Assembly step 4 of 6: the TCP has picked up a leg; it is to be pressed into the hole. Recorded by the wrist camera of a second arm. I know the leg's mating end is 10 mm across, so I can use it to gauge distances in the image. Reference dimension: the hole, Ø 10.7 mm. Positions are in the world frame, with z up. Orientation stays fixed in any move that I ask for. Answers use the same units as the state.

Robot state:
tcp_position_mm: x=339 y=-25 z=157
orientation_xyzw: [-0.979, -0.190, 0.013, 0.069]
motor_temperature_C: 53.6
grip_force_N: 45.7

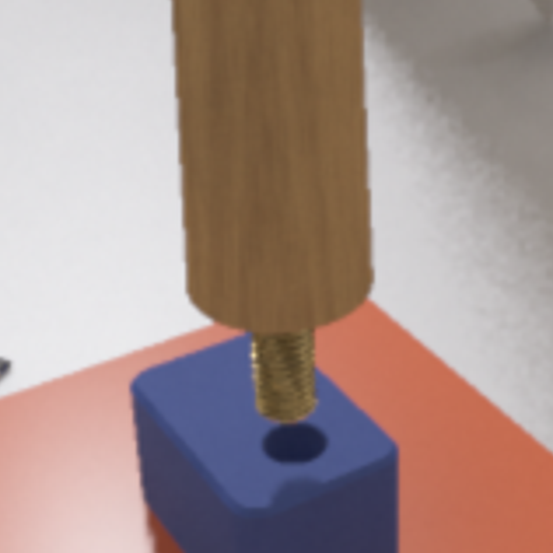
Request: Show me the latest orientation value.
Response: [-0.979, -0.190, 0.013, 0.069]
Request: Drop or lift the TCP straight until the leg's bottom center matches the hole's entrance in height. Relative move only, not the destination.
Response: x=0 y=0 z=-10
